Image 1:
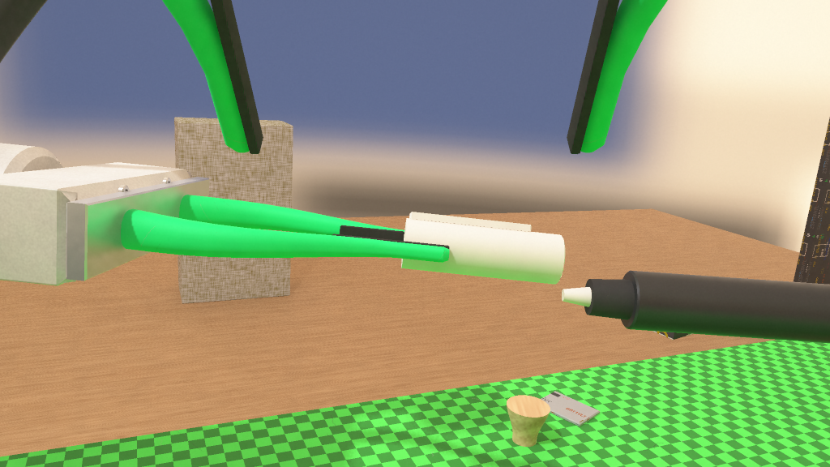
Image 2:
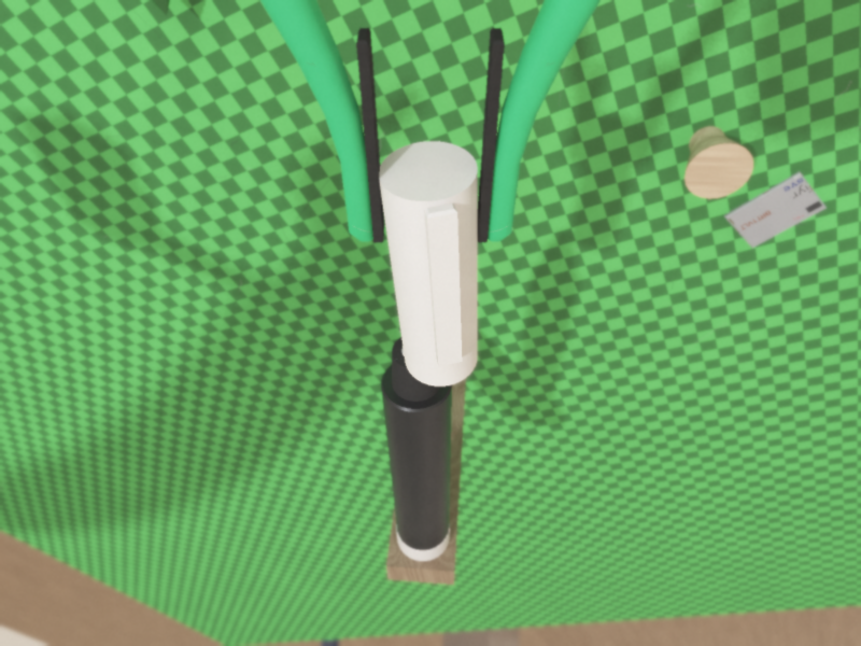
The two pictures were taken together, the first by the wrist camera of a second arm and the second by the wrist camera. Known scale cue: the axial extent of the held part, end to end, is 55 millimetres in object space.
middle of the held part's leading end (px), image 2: [441, 356]
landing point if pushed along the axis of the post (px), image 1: [562, 259]
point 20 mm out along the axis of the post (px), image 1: [505, 291]
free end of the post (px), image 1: [562, 295]
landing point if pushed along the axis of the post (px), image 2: [441, 360]
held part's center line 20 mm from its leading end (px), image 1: [502, 253]
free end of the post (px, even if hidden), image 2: [414, 327]
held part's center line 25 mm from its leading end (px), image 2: [436, 286]
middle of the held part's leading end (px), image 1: [558, 259]
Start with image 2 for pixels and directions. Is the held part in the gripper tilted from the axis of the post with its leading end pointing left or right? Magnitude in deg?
right, 3°
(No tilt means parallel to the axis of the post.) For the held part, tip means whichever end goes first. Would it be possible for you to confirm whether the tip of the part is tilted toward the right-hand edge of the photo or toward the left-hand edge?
It is tilted toward the right-hand edge.
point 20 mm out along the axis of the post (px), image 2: [411, 270]
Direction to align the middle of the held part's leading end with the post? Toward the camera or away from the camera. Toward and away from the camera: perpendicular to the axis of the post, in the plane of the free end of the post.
away
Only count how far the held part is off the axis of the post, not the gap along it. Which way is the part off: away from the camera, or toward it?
toward
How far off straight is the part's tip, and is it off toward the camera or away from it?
3°, away from the camera
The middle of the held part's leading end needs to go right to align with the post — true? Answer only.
no
